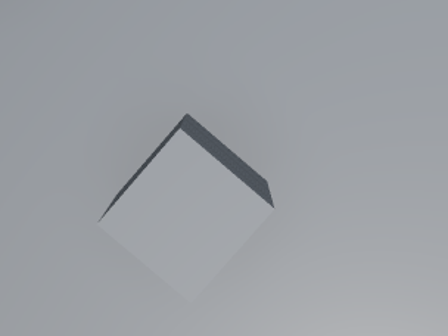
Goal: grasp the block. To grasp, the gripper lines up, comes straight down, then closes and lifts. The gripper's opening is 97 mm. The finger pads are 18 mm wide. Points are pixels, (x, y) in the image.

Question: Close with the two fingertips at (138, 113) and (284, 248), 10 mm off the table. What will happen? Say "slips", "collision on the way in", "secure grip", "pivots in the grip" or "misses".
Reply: secure grip
